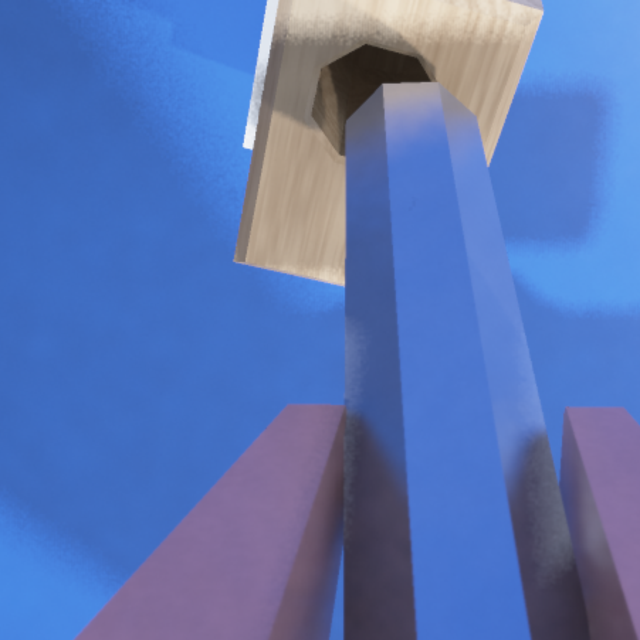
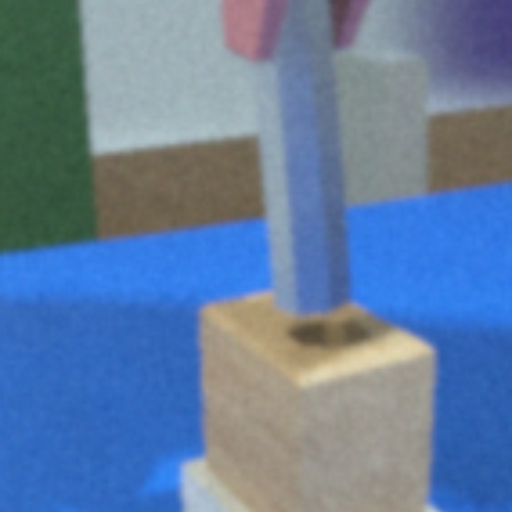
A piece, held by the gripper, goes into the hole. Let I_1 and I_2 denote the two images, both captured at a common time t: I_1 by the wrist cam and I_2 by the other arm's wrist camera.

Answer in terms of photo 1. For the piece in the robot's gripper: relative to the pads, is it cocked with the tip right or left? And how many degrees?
5° left
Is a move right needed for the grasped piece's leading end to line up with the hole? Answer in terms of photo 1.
no
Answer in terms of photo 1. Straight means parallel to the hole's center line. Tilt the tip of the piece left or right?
Right
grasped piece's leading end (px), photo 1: [412, 143]
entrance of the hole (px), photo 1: [376, 111]
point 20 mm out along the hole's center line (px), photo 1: [367, 185]
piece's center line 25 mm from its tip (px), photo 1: [423, 252]
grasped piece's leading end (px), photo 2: [313, 298]
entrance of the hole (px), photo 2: [330, 330]
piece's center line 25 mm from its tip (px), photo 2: [304, 189]
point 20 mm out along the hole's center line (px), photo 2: [329, 245]
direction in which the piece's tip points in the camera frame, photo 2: [0.14, 0.95, 0.26]
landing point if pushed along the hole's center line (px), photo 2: [313, 337]
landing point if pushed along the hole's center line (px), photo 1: [413, 111]
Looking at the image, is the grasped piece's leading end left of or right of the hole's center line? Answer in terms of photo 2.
left
